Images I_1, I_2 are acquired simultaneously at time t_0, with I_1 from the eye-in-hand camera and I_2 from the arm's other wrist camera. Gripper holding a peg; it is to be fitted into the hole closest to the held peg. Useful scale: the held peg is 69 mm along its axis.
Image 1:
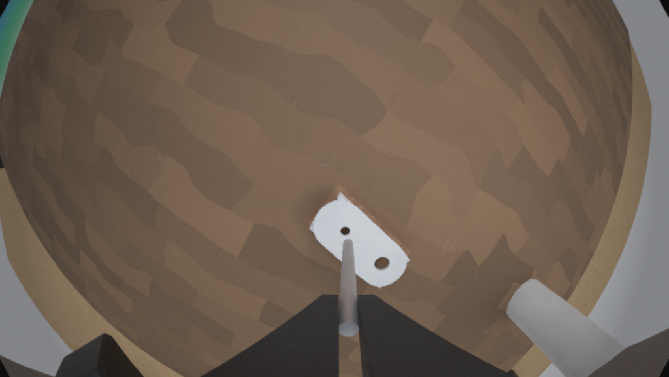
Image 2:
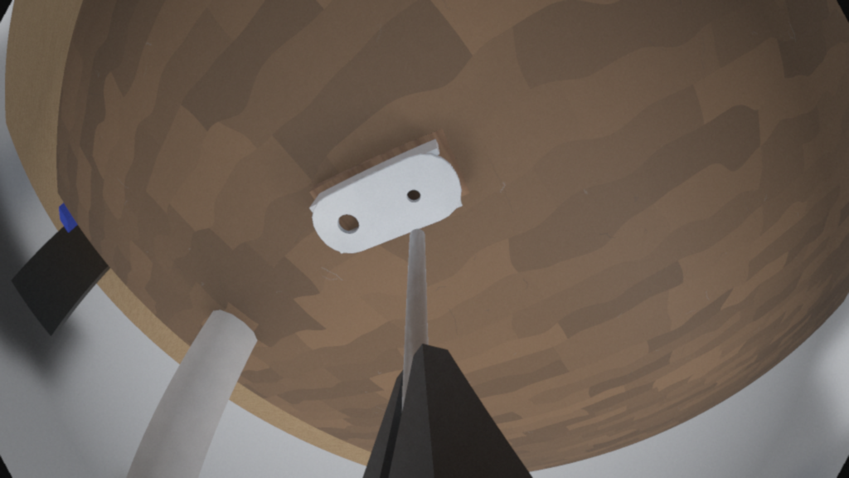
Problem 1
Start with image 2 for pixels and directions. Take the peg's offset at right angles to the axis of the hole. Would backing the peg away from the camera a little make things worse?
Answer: Yes
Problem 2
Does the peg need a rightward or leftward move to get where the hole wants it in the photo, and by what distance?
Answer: Leftward, 2 mm
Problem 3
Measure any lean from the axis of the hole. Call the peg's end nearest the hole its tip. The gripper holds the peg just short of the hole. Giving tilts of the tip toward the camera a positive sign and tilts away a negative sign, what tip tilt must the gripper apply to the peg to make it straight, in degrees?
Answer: +2°
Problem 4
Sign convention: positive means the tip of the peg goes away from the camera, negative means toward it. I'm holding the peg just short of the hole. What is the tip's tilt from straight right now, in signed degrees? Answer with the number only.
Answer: 2
